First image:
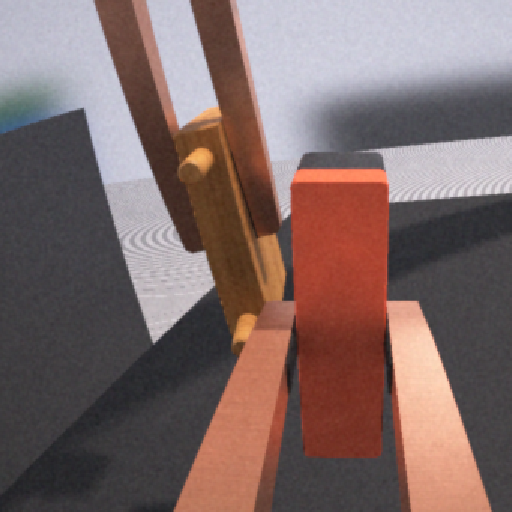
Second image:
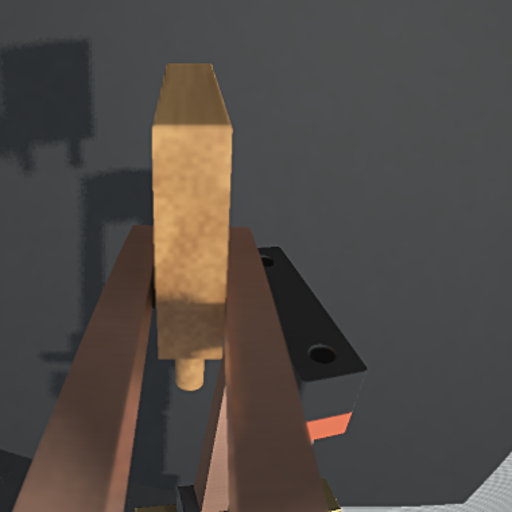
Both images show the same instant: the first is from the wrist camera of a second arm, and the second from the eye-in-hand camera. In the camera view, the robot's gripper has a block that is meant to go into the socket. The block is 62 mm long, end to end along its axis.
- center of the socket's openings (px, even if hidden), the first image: [343, 287]
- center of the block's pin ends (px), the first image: [216, 267]
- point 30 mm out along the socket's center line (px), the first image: [345, 241]
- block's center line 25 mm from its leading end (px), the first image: [231, 231]
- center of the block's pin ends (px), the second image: [188, 319]
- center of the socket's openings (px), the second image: [289, 302]
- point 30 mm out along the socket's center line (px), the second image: [305, 208]
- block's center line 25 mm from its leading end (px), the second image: [189, 238]
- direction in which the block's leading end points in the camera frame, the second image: [0.00, 0.95, 0.32]
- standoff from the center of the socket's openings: 1 mm
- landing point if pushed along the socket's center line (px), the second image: [188, 321]
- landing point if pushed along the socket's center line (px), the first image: [216, 268]
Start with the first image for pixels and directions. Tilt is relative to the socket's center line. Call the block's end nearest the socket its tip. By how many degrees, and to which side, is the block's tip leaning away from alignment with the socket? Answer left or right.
3 degrees, right
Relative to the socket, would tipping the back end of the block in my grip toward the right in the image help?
Yes
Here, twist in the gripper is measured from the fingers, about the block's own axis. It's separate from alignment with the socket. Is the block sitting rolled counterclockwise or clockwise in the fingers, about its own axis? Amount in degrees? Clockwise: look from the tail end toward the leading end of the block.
2° counterclockwise
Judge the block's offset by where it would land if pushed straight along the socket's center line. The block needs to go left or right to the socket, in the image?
Right
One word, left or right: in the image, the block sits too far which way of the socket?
left
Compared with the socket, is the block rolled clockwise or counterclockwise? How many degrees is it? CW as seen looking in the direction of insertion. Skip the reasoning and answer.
11° clockwise
